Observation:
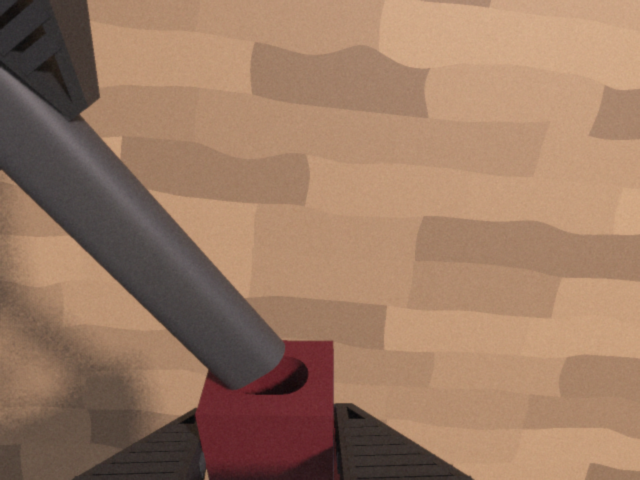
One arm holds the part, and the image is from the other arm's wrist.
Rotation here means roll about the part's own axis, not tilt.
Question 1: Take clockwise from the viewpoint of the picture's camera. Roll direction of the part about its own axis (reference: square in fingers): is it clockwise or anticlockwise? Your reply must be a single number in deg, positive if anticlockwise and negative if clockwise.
12.9

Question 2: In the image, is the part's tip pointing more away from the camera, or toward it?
Away

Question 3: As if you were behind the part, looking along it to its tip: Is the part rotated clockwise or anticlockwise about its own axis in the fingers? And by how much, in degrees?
12.9° anticlockwise

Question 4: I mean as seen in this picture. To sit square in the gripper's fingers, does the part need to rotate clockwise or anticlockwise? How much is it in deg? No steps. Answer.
12.9° clockwise
